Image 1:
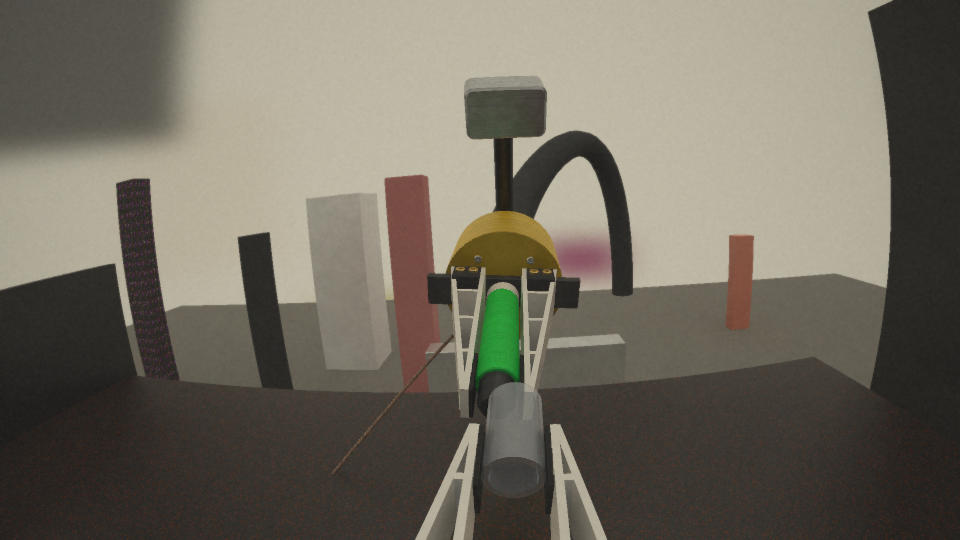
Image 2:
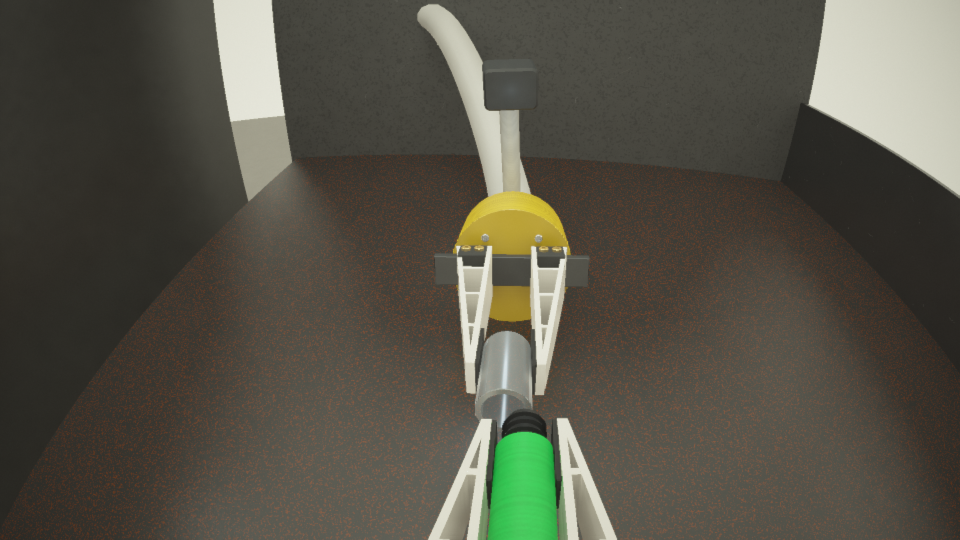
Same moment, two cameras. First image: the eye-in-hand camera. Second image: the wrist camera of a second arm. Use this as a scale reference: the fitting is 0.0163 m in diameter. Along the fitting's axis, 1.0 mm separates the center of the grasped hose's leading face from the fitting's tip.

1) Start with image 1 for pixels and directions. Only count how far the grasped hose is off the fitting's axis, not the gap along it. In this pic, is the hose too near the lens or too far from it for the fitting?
Too near
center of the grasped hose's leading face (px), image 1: [515, 402]
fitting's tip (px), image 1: [495, 408]
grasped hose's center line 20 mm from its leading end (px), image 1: [514, 436]
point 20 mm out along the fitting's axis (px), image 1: [493, 442]
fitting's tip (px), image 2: [524, 421]
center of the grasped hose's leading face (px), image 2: [503, 411]
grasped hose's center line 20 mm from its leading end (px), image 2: [505, 379]
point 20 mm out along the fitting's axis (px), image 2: [524, 388]
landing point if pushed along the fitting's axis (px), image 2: [503, 413]
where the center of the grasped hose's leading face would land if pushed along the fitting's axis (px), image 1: [515, 401]
